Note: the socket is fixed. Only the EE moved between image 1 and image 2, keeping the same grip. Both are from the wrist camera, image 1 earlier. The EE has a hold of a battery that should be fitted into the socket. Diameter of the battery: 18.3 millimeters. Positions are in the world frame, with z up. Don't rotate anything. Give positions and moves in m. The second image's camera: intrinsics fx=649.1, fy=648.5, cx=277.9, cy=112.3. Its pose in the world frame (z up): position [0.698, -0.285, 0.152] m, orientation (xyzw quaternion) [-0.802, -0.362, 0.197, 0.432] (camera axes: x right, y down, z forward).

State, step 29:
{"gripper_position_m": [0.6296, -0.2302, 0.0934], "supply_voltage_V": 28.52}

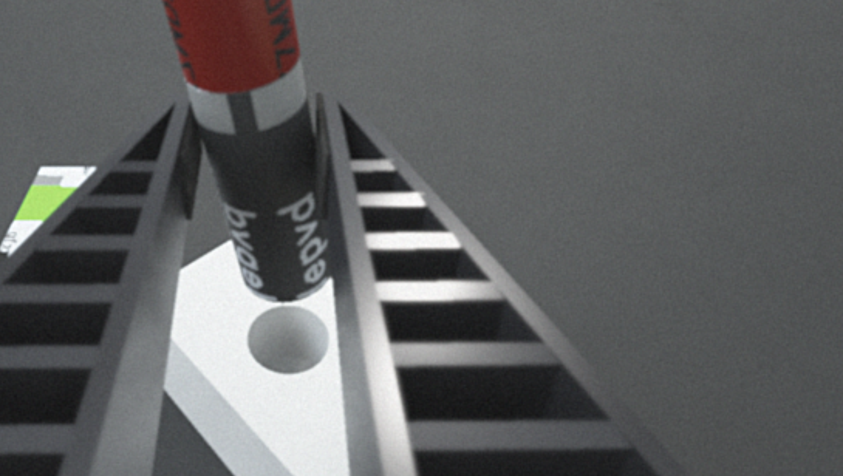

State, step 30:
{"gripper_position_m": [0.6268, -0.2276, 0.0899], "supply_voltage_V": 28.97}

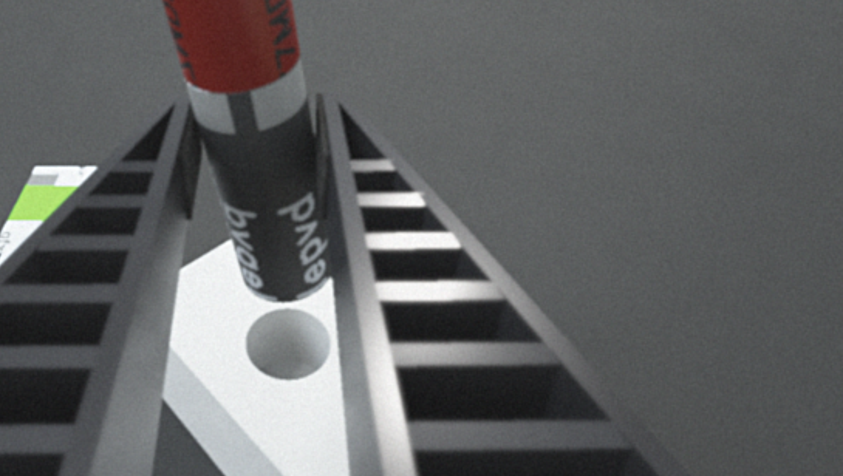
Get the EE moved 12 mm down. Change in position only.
[0.0000, 0.0000, -0.0120]
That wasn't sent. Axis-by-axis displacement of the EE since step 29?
[-0.0028, 0.0026, -0.0035]
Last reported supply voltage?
28.97 V
